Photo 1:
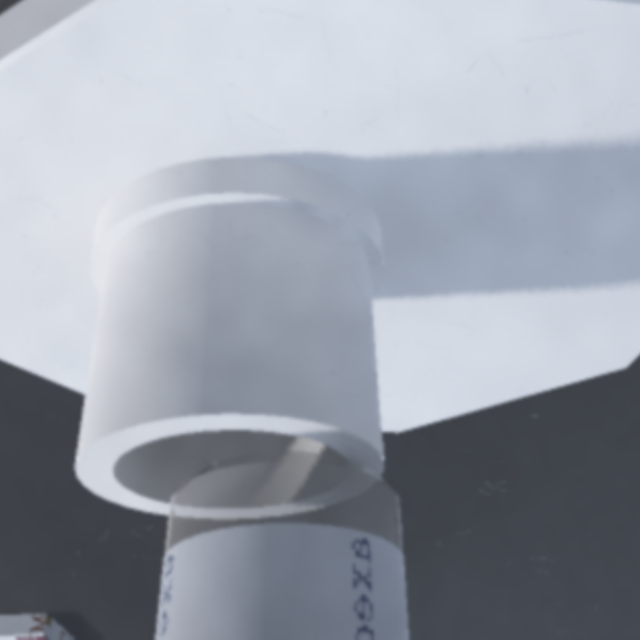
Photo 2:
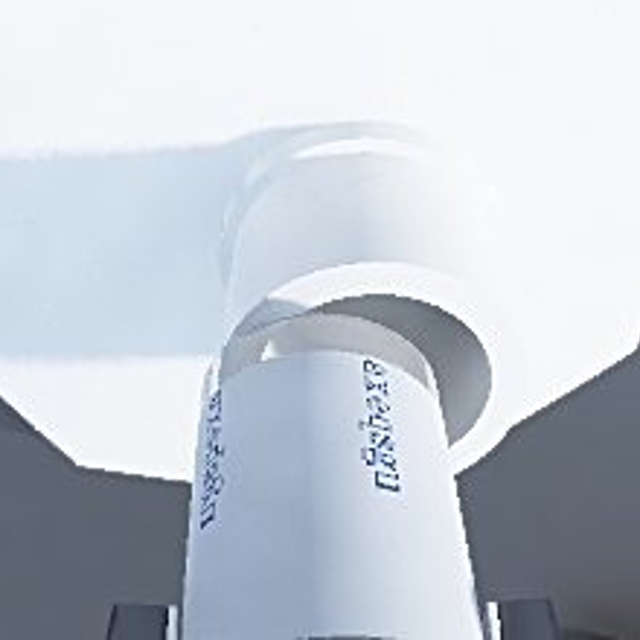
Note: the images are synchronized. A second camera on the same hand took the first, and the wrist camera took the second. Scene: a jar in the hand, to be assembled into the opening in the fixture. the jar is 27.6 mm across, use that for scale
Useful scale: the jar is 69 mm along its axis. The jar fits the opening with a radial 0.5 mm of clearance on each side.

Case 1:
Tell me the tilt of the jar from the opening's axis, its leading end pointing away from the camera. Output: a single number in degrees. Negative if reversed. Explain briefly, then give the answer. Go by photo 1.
Leading end at x=286, y=489
10 mm back along its center line: x=284, y=576
If it were straight, that would be at x=286, y=577
The difference has a component of 0.9 px closer to the camera
At about 2.14 px/mm, that's 0.9 / 2.14 = 0.4 mm
Its back end leans asin(0.4 / 10) = 2° that way, so its leading end points farther from the camera
Answer: 2
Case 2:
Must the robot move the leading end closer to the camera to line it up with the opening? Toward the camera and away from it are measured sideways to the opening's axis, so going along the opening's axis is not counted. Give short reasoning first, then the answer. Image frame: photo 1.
Photo 1: leading end at x=286, y=489, opening at x=232, y=473
Photo 2: leading end at x=318, y=391, opening at x=373, y=388
Let g be the gap along the axis, d the offset away from photo 1's camera, and s the offset to the right in photo 1
s ≈ 6.6 mm
In photo 1 it looks 1.8 mm out along the axis: 0.95 g + 0.32 d - 0.01 s = 1.8
In photo 2 it looks 0.0 mm out along the axis: 0.64 g - 0.76 d - 0.06 s = 0.0
Solving: g = 1.7 mm, d = 0.9 mm
Answer: yes
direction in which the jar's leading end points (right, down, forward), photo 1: [-0.02, -0.75, 0.66]
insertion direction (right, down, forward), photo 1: [-0.04, -0.78, 0.63]
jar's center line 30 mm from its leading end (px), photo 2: x=328, y=587
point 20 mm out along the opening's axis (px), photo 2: x=382, y=503
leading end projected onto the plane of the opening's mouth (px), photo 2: x=318, y=382
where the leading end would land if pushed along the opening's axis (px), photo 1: x=286, y=475
